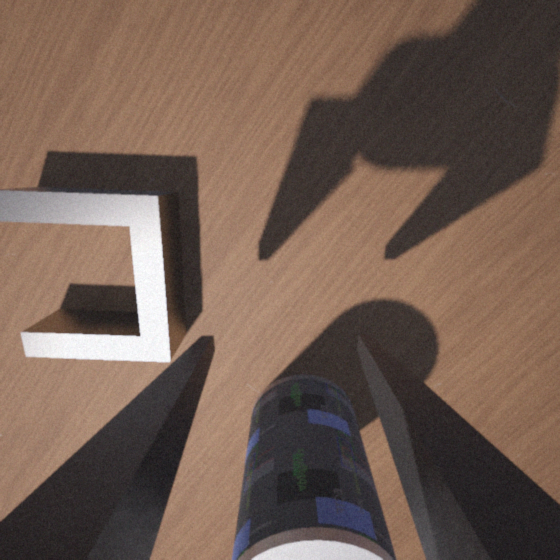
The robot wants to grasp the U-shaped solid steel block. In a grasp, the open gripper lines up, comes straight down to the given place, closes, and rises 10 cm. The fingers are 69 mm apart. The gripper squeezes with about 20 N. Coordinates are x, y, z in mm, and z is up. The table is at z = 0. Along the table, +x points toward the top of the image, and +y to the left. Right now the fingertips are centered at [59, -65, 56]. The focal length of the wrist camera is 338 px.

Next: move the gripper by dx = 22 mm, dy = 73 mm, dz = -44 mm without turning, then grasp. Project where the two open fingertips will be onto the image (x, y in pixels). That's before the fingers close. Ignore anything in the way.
[104, 271] and [220, 270]

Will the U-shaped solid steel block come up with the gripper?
Yes.
